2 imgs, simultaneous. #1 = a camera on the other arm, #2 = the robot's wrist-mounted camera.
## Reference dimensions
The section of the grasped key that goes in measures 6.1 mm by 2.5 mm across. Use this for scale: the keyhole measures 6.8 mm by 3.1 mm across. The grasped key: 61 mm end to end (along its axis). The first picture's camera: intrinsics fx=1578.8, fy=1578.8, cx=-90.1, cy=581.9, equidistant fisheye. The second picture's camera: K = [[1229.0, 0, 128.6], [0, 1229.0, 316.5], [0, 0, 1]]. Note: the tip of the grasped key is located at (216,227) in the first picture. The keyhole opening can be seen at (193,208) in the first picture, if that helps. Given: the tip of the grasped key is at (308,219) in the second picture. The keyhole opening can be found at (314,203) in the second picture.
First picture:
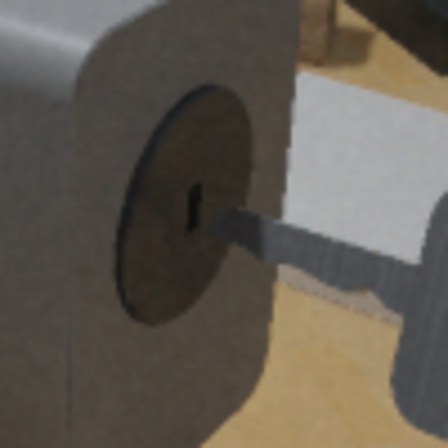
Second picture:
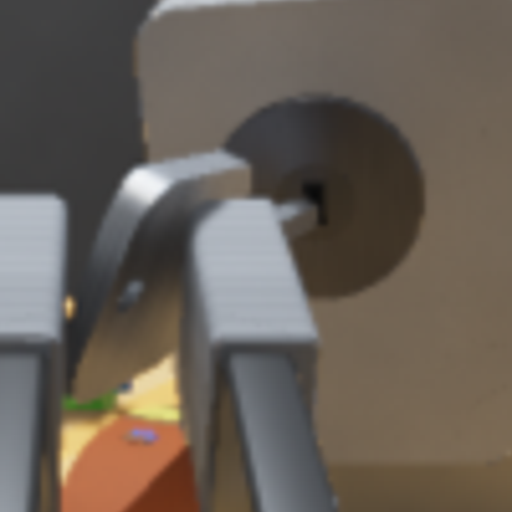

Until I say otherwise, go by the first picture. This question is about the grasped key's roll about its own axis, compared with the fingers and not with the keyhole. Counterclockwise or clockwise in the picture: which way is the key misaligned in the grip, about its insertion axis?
clockwise

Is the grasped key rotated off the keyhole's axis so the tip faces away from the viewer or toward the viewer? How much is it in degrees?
away, 21 degrees

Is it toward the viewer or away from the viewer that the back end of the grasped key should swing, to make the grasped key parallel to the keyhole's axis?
away

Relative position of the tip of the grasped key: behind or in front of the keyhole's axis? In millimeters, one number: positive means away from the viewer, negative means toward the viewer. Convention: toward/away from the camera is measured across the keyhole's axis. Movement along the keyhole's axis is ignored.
0

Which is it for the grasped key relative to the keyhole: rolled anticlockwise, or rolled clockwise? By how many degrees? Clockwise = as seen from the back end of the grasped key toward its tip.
Hard to tell from this view: probably between 40 degrees clockwise and 10 degrees clockwise. A closer look or another angle would help.

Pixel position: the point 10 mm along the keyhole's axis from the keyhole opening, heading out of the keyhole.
(263,233)

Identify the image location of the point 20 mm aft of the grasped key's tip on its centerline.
(333,265)

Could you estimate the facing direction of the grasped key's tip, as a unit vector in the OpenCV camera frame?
[-0.53, -0.38, 0.76]

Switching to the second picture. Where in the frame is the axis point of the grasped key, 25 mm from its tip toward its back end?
(235,245)

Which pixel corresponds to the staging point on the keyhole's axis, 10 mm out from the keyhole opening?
(309,227)

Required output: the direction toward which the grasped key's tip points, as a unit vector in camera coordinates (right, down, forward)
[0.49, -0.20, 0.85]

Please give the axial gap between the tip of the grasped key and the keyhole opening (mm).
4 mm

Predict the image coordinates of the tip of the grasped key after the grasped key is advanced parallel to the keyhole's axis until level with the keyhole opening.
(310,210)

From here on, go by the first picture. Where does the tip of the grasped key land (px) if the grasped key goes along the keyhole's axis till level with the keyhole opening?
(190,218)

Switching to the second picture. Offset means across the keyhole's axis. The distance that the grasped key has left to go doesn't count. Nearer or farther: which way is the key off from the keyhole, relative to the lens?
Farther

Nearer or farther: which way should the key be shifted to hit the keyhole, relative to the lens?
Nearer
